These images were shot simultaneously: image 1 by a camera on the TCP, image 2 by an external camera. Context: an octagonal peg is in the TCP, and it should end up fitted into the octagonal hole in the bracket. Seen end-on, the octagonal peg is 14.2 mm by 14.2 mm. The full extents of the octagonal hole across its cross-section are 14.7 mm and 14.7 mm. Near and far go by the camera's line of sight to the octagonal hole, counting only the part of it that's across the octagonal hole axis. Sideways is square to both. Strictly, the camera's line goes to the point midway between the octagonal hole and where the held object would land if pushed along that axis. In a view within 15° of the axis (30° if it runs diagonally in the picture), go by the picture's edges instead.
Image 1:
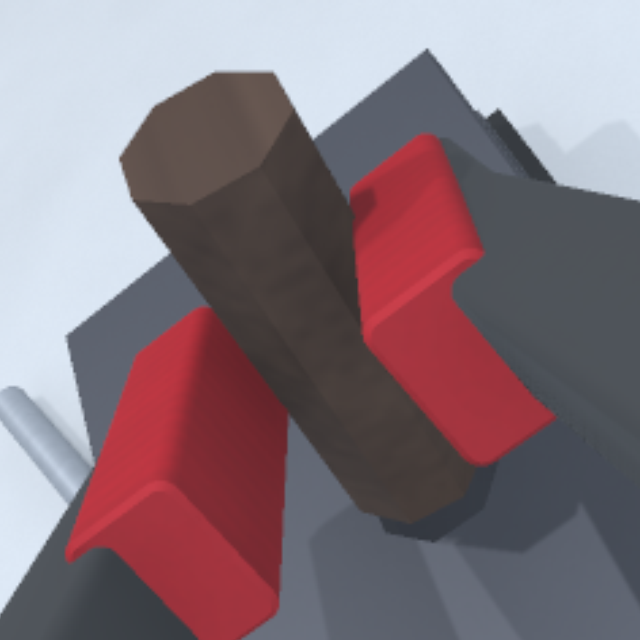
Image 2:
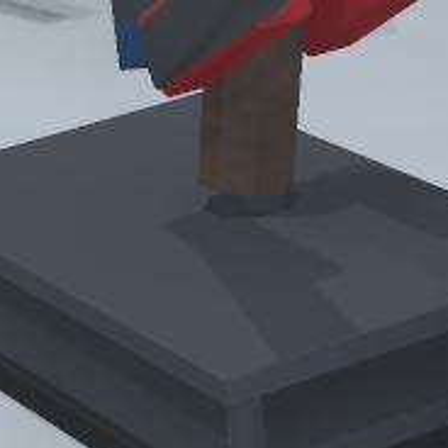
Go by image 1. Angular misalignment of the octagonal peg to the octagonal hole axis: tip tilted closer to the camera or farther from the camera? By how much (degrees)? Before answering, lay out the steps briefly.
If it were straight, the octagonal peg would be seen about 40° from end-on
It's seen about 38° from end-on
Its back end leans 40 - 38 = 2° closer to the camera, so its tip points farther from the camera
=> Farther, 2°

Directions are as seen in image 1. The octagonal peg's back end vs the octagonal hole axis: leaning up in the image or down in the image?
Up
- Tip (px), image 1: (412, 457)
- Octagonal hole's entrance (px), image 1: (432, 470)
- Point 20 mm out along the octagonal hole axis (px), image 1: (324, 383)
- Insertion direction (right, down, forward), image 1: [0.58, 0.52, 0.63]
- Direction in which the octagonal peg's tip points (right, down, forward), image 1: [0.42, 0.64, 0.64]
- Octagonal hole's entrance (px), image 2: (251, 201)
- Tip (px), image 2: (245, 185)
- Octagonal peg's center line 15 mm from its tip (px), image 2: (251, 88)
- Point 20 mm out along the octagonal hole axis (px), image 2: (239, 76)
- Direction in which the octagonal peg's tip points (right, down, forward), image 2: [-0.06, 0.89, 0.45]
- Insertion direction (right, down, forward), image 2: [0.10, 0.83, 0.55]
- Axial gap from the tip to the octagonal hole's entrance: 2.6 mm
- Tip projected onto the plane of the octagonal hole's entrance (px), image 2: (246, 201)
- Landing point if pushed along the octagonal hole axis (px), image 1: (425, 467)
